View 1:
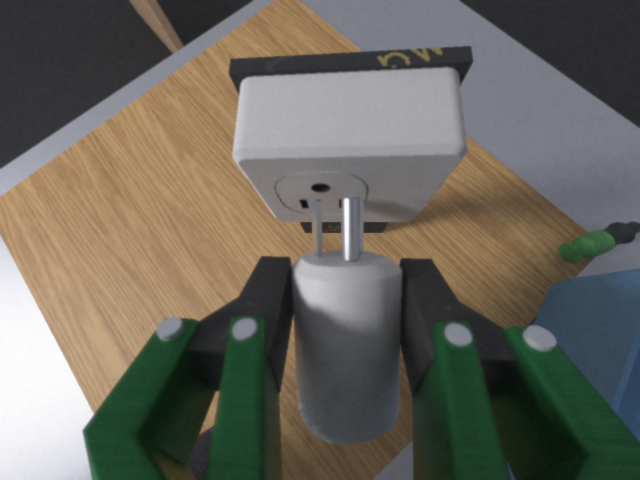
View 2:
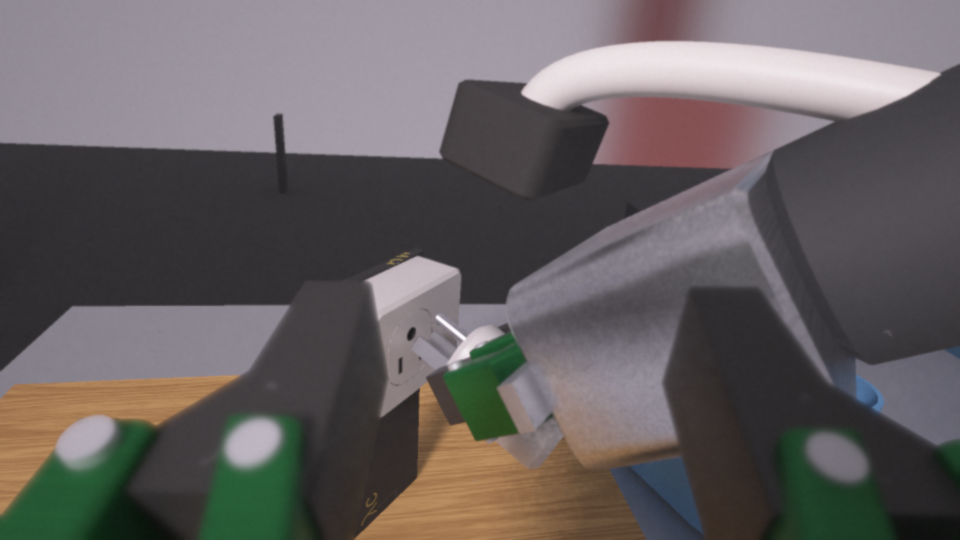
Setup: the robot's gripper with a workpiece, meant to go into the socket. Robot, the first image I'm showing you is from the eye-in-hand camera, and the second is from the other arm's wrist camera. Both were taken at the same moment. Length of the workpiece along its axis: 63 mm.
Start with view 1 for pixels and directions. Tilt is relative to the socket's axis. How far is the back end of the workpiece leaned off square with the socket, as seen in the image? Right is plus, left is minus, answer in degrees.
2°
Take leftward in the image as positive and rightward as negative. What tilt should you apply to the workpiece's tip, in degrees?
-2°
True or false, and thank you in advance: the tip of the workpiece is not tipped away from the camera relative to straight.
True
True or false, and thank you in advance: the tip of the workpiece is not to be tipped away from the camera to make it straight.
False
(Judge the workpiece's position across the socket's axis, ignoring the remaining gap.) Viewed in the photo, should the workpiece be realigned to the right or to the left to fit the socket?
Left
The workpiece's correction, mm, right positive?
-6 mm
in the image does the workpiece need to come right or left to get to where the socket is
left
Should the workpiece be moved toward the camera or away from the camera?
away from the camera
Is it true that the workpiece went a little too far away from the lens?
No
